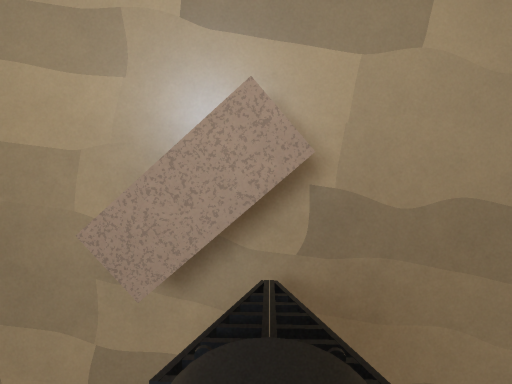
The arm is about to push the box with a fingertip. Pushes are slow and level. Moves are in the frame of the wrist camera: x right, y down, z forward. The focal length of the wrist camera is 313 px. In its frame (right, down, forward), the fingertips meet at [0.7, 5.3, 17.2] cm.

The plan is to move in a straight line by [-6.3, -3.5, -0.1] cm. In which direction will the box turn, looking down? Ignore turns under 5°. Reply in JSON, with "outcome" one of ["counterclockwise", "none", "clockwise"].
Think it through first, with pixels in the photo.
The push goes from [269, 288] to [154, 225].
In the photo, it goes mostly left.
The center of mass is at [201, 190]. Projected to the push's height, it's at [196, 192].
The push's line passes below the center of mass.
Pushing left, below the center of mass, turns it clockwise.
Answer: {"outcome": "clockwise"}

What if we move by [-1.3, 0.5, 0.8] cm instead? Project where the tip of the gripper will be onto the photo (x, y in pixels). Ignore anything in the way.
[245, 293]

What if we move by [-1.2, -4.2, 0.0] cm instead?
[247, 211]

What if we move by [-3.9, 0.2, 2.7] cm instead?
[206, 279]

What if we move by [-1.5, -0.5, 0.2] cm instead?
[242, 278]

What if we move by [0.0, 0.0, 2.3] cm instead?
[267, 277]
